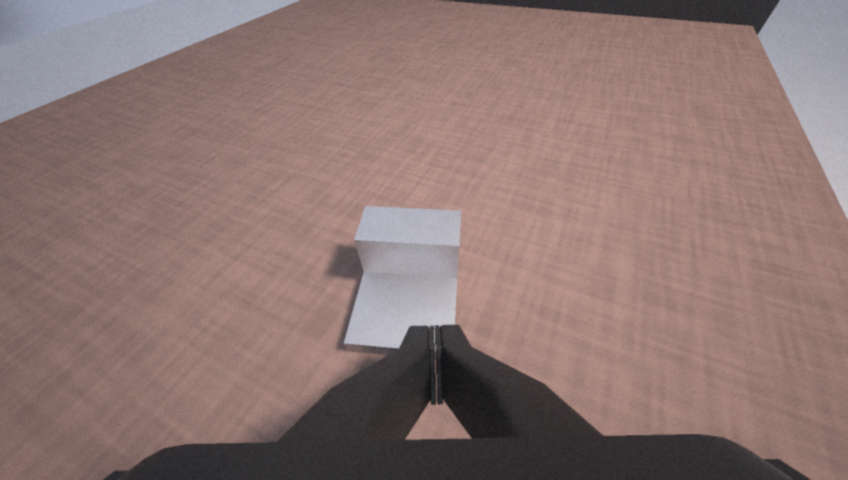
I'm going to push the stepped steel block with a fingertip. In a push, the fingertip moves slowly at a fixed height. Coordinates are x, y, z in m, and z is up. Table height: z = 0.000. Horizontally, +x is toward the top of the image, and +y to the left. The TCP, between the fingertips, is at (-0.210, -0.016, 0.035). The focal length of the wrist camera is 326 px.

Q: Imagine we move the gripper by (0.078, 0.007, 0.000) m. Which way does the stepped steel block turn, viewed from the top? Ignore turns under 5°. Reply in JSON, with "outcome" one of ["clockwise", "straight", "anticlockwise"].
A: {"outcome": "anticlockwise"}
